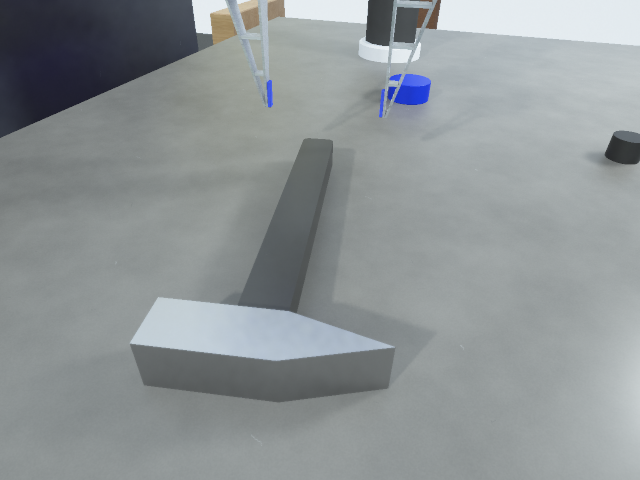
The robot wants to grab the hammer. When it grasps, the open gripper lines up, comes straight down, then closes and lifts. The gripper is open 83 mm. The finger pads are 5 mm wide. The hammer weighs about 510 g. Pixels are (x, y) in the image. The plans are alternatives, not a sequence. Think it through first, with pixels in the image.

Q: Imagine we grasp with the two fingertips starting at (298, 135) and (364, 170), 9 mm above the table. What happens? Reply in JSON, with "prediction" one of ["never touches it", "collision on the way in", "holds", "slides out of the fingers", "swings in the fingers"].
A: Way in: clear.
The fingers overlap it by 11 mm from their tips.
They meet a corner or a slope.
That's too steep for friction to hold.
Answer: {"prediction": "slides out of the fingers"}

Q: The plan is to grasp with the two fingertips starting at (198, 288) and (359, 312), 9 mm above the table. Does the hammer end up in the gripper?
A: Way in: clear.
The fingers overlap it by 11 mm from their tips.
Width at the pads: 23 mm
Once gripped, the pads press on it head-on.
Weight: about 510 g
Center of mass: (253, 330), 25 mm horizontally from the middle of where it's gripped
The pads can hold that.
Answer: Yes.

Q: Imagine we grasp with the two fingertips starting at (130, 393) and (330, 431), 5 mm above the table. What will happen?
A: Way in: clear.
Between the pads: nothing. They close 5 mm to the side of it.
Answer: The fingers miss it, and close on air.
